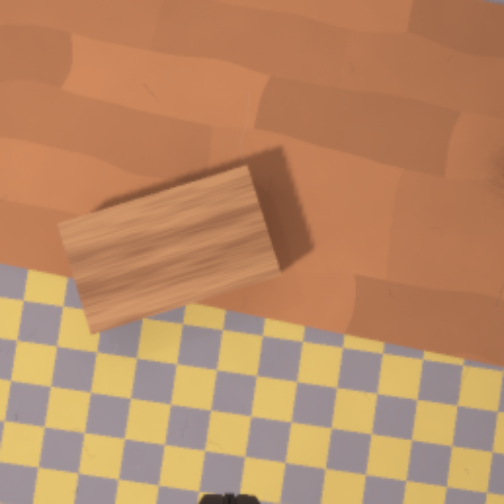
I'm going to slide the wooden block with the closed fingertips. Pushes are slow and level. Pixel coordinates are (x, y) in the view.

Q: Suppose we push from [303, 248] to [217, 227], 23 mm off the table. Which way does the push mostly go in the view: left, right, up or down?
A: left

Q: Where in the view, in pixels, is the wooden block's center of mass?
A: [172, 250]

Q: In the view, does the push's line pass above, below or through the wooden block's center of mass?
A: Above it

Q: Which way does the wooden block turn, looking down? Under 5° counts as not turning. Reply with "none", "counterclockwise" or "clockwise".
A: counterclockwise
